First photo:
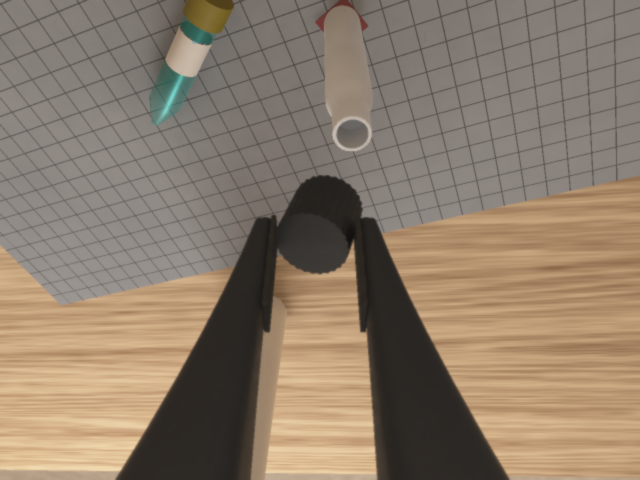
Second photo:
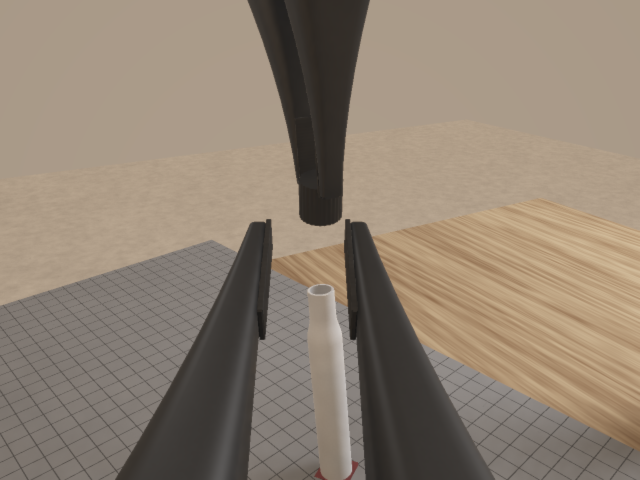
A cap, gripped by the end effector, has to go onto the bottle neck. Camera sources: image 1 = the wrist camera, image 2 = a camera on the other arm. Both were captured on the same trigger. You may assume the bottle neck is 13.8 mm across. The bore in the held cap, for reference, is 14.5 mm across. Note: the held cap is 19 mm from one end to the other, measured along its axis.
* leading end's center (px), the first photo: [328, 205]
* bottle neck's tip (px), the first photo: [352, 134]
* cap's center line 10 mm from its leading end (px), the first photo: [319, 225]
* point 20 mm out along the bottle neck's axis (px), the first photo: [355, 164]
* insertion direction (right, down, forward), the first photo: [0.00, -0.63, 0.77]
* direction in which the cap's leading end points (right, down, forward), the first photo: [0.25, -0.60, 0.76]
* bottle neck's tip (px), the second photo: [320, 289]
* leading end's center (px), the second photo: [320, 214]
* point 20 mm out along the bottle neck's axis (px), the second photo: [317, 253]
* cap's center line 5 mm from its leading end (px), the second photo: [320, 205]
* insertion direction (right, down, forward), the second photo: [0.08, 0.93, 0.35]
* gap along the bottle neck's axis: 42.4 mm
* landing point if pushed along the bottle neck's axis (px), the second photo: [327, 296]
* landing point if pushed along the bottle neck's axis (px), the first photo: [326, 133]
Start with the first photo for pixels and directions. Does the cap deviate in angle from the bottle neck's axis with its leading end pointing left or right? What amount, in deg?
right, 14°
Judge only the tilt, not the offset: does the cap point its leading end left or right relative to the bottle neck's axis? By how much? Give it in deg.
right, 14°
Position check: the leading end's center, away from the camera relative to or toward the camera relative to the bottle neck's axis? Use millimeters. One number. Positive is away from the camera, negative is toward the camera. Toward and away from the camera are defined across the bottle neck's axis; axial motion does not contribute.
-0.9
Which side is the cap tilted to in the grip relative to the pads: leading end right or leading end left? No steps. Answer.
right
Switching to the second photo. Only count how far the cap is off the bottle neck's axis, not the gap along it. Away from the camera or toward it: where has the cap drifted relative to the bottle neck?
Toward it
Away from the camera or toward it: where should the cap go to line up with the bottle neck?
Away from it
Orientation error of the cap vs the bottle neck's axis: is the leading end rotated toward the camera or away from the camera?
away
